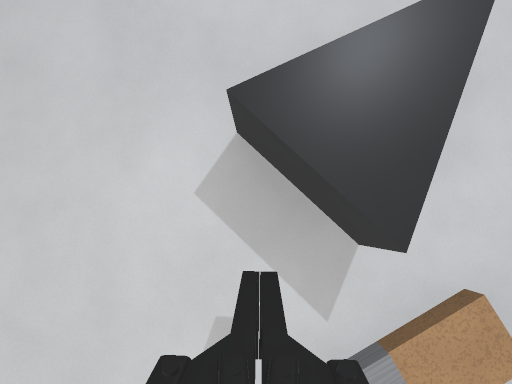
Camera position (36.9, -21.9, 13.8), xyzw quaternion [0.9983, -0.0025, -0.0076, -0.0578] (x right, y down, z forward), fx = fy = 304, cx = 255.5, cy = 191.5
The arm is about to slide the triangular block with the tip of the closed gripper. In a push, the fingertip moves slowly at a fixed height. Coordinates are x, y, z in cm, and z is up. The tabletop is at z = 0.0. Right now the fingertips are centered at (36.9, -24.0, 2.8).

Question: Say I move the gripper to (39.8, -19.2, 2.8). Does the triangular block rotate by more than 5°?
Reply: No.
